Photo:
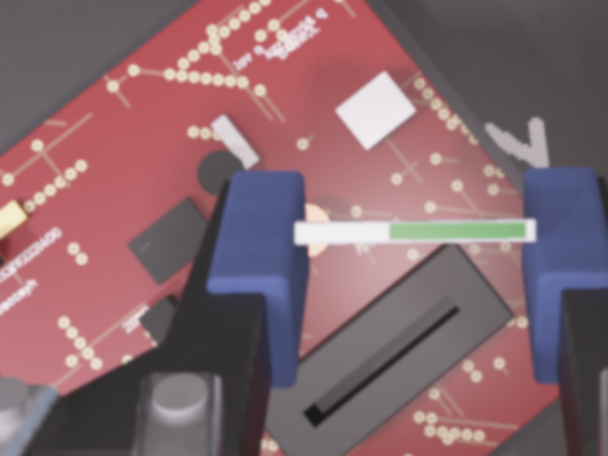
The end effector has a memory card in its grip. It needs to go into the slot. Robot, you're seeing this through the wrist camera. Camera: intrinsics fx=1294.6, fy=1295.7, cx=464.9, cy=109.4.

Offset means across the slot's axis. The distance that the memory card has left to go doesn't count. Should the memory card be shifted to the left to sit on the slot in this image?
Yes

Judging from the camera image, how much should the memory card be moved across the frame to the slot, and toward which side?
4 mm toward the left

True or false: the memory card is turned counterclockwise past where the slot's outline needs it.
False

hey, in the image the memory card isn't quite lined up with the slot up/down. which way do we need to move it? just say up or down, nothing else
down
